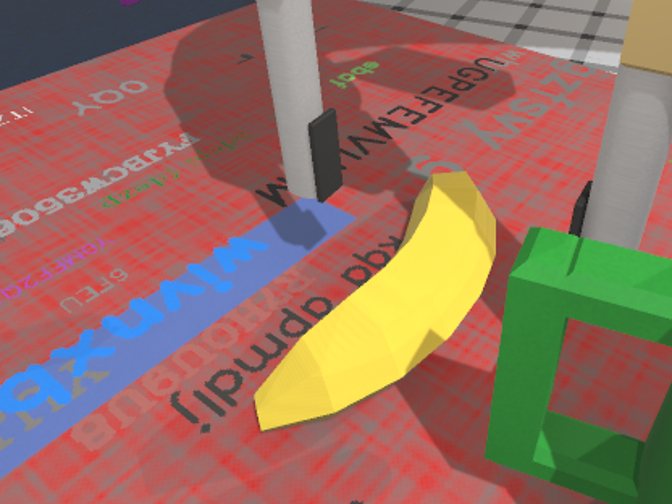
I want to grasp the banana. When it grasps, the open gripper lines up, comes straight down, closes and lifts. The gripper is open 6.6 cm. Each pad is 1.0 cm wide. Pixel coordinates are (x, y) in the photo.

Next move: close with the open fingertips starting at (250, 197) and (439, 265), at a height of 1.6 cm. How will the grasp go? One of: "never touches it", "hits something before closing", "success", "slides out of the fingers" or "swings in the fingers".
hits something before closing
